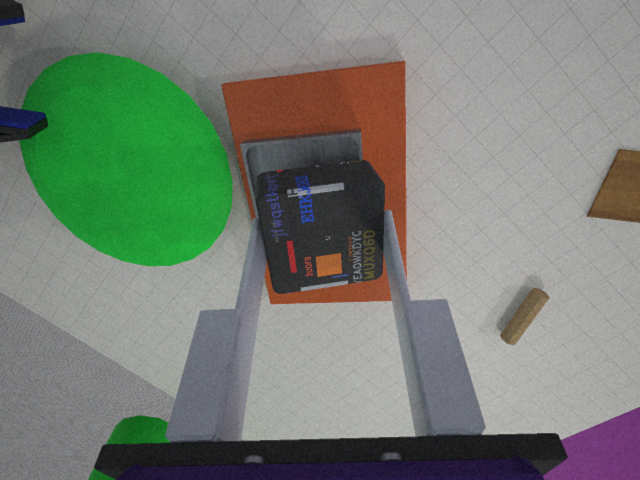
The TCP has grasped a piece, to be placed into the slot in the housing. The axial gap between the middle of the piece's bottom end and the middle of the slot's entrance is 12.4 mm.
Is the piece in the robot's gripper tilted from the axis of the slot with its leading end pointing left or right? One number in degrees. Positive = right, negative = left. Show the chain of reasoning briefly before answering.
Leading end at (318, 216)
20 mm back along its center line: (324, 237)
If it were straight, that would be at (313, 234)
The difference has a component of 11.3 px right
At about 2.22 px/mm, that's 11.3 / 2.22 = 5.1 mm
Its back end leans asin(5.1 / 20) = 15° that way, so its leading end points left
So: -15
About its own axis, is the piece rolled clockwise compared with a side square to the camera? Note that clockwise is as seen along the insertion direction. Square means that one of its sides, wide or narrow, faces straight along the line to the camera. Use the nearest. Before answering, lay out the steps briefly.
Across its leading end, its midline runs from (266, 223) to (368, 209)
Square to the camera, that would run from (268, 230) to (368, 201)
So it's rolled about 9° clockwise
So: Yes
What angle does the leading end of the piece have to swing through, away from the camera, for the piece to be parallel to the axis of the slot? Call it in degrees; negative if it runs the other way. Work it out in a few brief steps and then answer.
Leading end at (318, 216)
20 mm back along its center line: (324, 237)
If it were straight, that would be at (313, 234)
The difference has a component of 0.1 px away from the camera
At about 1.96 px/mm, that's 0.1 / 1.96 = 0.1 mm
Its back end leans asin(0.1 / 20) = 0° that way
So: 0
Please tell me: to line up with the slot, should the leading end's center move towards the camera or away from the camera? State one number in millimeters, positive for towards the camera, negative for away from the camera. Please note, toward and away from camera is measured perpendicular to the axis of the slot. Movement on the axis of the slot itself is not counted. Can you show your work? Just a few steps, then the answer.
Leading end at (318, 216), slot at (307, 196)
Gap along the axis ≈ 12.4 mm
Pushed straight in, it lands at (320, 206)
Its miss has a component of 5.5 px away from the camera
Scale that way ≈ 1.76 px/mm
Offset = 5.5 / 1.76 = 3.1 mm
So: 3.1
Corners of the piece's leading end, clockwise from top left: (257, 174), (368, 160), (368, 251), (273, 264)
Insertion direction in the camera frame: [0.11, -0.47, 0.88]
